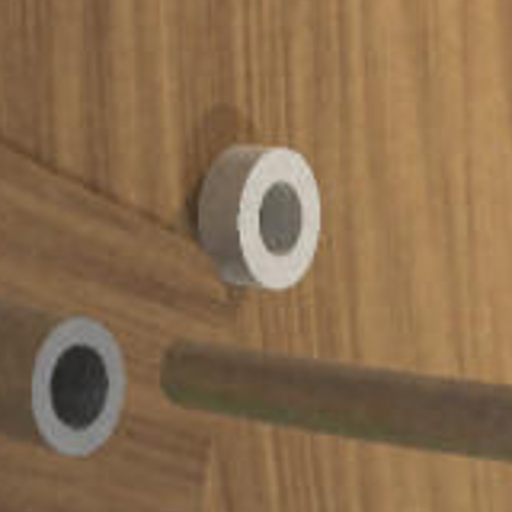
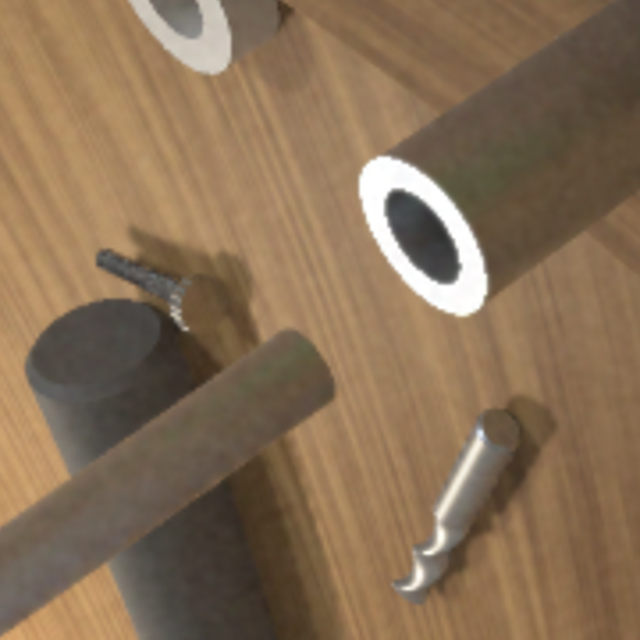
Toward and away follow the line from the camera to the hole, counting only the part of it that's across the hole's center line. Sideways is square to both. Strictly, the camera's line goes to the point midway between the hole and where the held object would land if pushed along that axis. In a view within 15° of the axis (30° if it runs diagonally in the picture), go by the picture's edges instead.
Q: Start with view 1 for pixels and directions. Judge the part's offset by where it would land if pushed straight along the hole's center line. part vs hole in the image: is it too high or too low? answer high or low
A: high
